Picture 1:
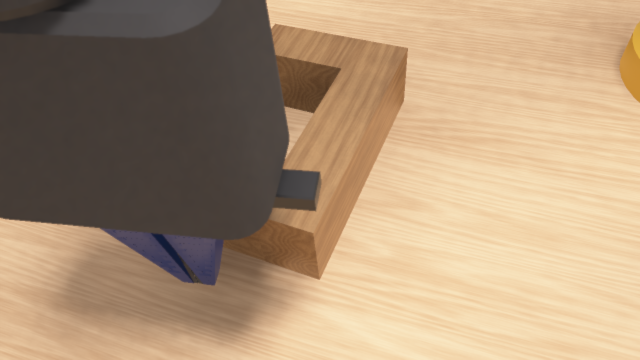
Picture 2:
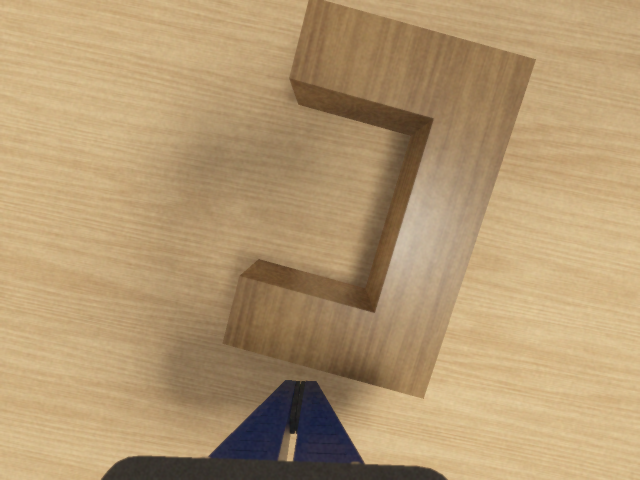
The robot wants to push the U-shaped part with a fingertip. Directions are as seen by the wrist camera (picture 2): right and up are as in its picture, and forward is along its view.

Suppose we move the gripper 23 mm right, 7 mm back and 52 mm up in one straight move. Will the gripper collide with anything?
Yes.

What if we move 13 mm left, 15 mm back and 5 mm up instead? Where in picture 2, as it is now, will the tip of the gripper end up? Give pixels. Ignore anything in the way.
(262, 389)
